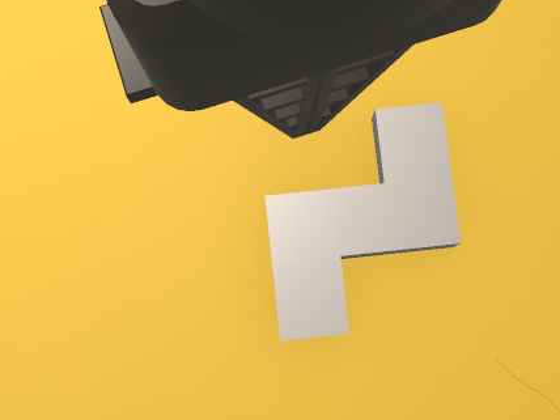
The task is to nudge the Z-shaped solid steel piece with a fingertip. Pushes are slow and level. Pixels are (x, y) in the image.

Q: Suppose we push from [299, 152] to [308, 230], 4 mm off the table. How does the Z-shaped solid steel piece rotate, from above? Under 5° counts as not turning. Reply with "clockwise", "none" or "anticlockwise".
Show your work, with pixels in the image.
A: In the image, it goes mostly down.
The center of mass is at [360, 222].
The push's line passes left of the center of mass.
Pushing down, left of the center of mass, turns it counterclockwise.
Answer: anticlockwise
